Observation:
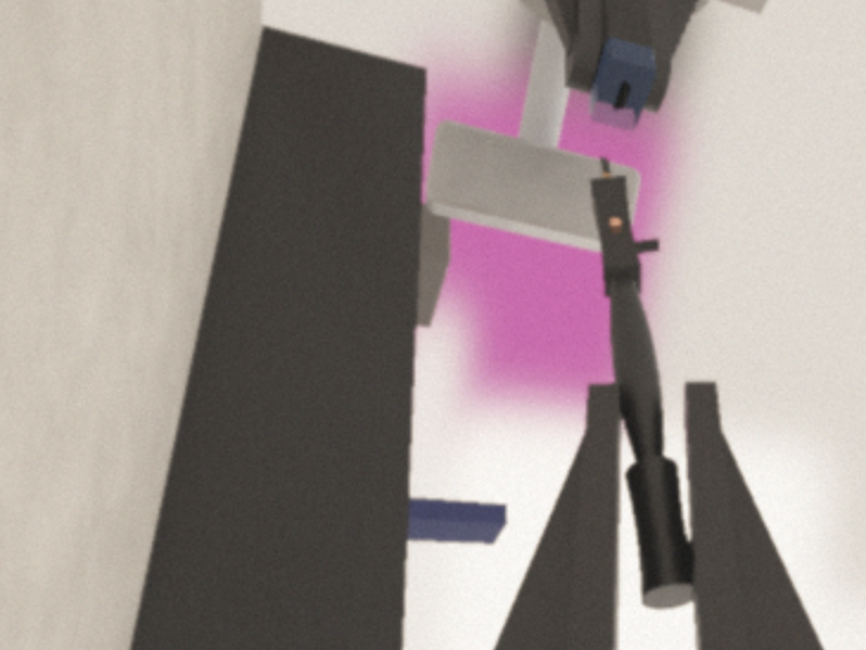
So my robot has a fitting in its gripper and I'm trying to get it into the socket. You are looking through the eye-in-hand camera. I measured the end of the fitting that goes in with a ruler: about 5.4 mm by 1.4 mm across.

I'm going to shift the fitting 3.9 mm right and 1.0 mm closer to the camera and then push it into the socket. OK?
No. Tilt the fitting's back end 3.8° left and 6.5° closer to the camera, pivoting on its tip. Turn it 20.2° clockwise, as seen from its back end. Then make that move, and guide it straight in.
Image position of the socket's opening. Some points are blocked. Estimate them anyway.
x=622, y=96
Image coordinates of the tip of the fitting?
x=605, y=167
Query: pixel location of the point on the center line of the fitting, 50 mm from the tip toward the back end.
x=644, y=427
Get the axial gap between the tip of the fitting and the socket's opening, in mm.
18.5 mm
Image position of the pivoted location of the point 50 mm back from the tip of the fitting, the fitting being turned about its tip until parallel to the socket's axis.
x=619, y=407
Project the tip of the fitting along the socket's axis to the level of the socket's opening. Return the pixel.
x=601, y=103
